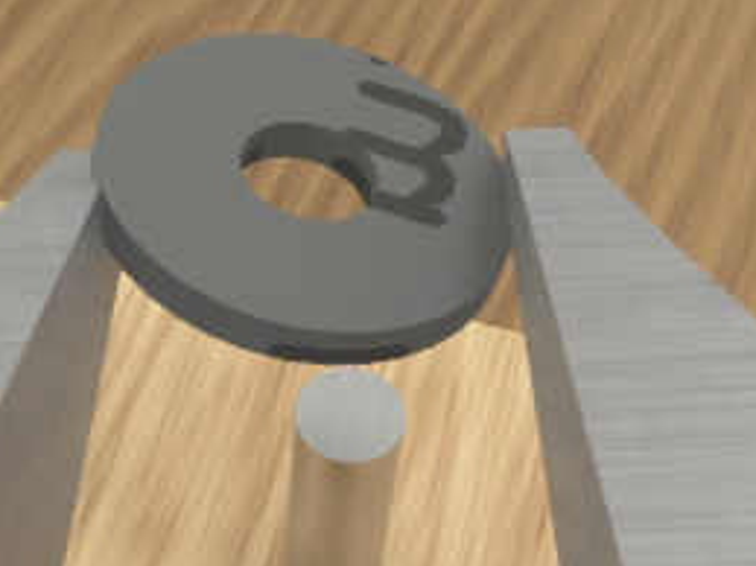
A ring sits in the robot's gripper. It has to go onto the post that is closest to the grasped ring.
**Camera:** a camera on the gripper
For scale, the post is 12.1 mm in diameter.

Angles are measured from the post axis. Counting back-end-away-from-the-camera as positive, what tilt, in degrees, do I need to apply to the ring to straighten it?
-8 degrees
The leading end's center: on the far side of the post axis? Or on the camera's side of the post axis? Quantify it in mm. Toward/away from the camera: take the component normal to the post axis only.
camera's side, 4.1 mm
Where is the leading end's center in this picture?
[299, 205]
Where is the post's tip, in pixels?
[350, 414]
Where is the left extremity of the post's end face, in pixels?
[294, 409]
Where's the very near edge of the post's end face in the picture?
[346, 462]
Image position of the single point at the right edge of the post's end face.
[405, 418]
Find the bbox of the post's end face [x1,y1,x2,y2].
[294, 367, 405, 462]
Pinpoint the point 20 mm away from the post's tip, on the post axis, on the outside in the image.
[362, 304]
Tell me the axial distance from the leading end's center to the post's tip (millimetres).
39.5 mm
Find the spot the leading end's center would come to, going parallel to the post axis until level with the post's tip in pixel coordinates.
[284, 441]
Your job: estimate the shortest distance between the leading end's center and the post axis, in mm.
7.9 mm
